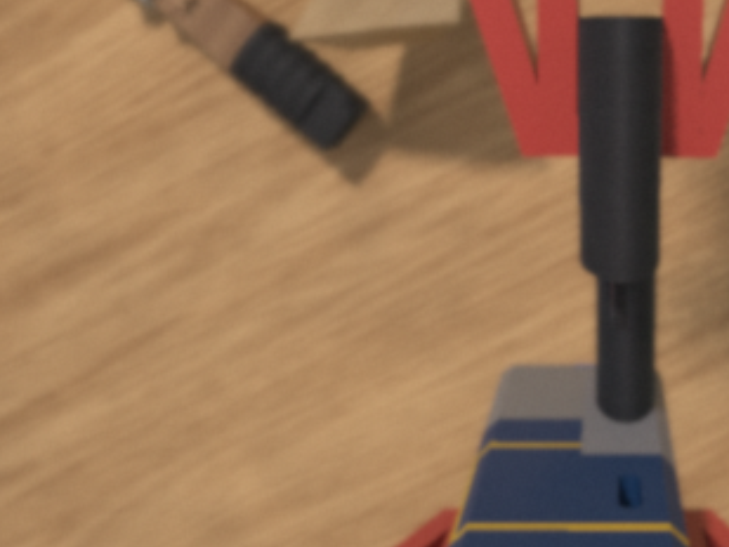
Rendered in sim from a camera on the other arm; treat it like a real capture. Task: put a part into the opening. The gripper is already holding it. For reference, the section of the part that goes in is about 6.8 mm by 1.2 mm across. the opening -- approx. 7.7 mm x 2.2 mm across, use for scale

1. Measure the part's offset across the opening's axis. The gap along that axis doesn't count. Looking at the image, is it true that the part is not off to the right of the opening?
Yes
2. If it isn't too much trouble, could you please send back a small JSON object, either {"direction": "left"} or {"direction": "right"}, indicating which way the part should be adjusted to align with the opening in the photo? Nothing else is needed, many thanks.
{"direction": "right"}
